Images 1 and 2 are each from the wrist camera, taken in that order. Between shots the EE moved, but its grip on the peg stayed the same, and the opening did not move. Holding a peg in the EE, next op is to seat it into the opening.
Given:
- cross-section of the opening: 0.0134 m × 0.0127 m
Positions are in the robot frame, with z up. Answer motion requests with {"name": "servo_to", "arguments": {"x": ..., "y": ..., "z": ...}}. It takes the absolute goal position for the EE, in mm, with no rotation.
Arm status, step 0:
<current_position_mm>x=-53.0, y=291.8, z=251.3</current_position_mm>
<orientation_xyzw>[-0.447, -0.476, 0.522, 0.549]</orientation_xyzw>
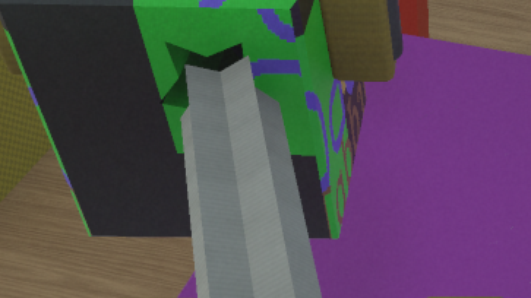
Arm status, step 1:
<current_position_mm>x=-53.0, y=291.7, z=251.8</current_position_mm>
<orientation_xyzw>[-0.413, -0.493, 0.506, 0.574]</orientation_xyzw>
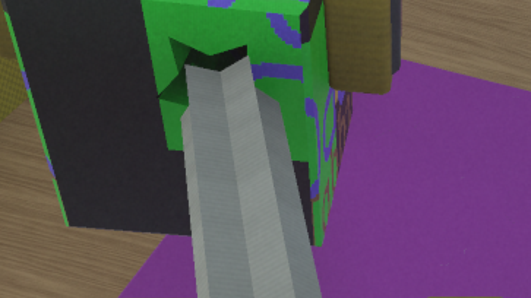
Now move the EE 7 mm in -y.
{"name": "servo_to", "arguments": {"x": -53.0, "y": 284.7, "z": 251.8}}
